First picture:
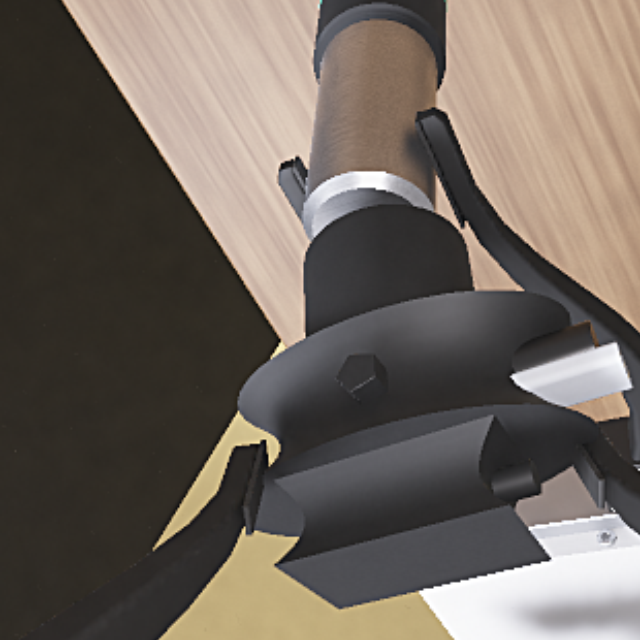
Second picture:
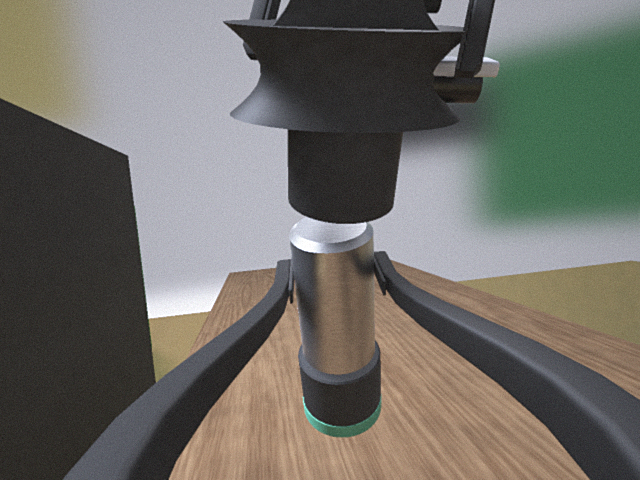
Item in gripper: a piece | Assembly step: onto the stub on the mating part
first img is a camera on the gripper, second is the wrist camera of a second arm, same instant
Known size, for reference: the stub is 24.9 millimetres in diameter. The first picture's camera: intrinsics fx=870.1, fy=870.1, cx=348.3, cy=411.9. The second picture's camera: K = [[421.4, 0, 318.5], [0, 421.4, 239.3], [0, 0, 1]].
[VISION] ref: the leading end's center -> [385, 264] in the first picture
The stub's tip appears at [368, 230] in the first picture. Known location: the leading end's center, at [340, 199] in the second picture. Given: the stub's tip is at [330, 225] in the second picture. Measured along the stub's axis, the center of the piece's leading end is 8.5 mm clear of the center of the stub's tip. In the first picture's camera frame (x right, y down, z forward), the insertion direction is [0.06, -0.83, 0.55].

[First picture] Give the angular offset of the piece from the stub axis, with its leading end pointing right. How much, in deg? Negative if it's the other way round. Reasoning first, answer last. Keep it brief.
Leading end at [385, 264]
50 mm back along its center line: [410, 515]
If it were straight, that would be at [373, 516]
The difference has a component of 36.7 px right
At about 6.8 px/mm, that's 36.7 / 6.8 = 5.4 mm
Its tail end leans asin(5.4 / 50) = 6° that way, so its leading end points left
=> -6
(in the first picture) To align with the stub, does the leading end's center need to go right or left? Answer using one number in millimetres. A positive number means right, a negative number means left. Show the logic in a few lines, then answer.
Leading end at [385, 264], stub at [368, 230]
Gap along the axis ≈ 8.5 mm
Pushed straight on, it lands at [387, 230]
Its miss has a component of 19.0 px right
Scale that way ≈ 5.42 px/mm
Offset = 19.0 / 5.42 = 3.5 mm
=> -3.5
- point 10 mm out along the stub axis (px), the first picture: [365, 271]
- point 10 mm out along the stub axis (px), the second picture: [328, 194]
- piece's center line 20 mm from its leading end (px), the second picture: [345, 128]
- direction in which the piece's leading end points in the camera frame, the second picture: [-0.03, 0.86, 0.51]
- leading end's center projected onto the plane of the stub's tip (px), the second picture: [342, 226]
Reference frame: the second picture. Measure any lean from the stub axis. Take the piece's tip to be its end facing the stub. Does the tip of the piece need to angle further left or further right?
Further right
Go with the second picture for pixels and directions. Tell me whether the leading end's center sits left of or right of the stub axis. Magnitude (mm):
3.3 mm right
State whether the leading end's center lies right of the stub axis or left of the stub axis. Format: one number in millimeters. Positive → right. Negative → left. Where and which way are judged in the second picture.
3.3
